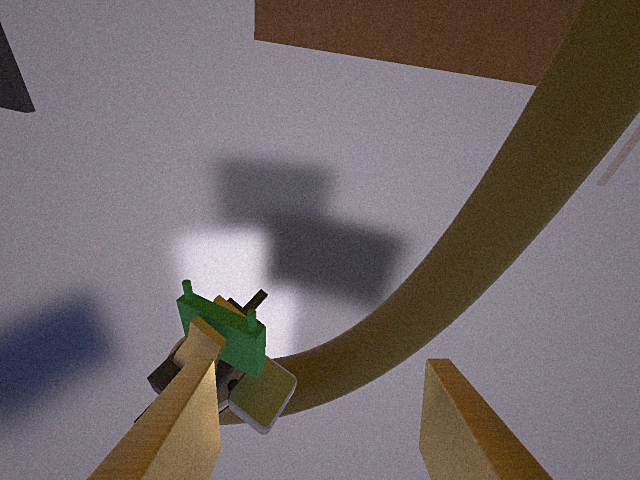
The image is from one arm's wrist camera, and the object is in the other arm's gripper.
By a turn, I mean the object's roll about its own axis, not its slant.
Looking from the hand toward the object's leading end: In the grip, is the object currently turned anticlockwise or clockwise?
Clockwise
